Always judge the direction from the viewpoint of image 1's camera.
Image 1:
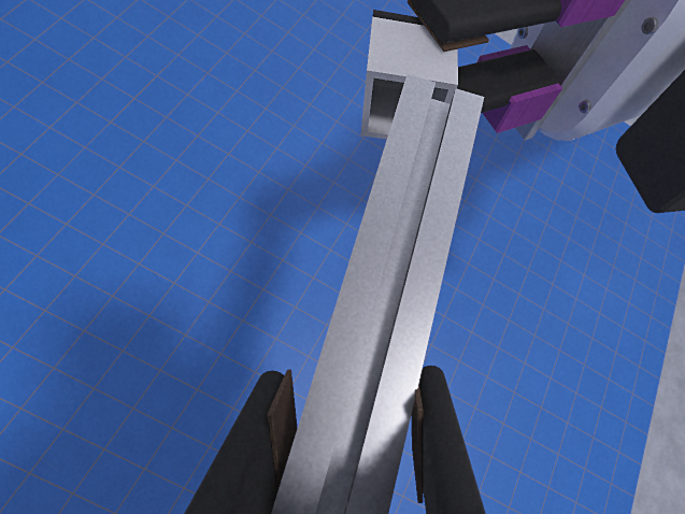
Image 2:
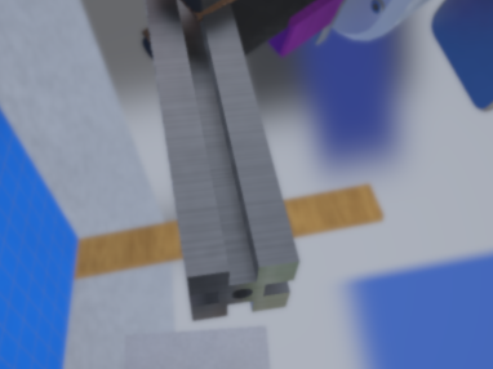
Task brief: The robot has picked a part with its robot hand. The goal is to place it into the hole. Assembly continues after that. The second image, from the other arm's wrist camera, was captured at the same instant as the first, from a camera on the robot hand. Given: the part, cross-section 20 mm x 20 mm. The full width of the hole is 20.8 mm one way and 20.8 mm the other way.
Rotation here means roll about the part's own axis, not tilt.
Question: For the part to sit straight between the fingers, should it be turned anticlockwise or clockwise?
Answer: Anticlockwise

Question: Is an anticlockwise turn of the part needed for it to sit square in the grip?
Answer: Yes
